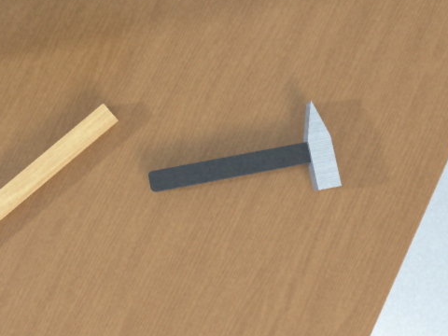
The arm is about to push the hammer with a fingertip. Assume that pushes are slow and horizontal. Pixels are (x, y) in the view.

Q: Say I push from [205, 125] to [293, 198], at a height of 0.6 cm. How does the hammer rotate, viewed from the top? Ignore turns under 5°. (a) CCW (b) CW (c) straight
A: a
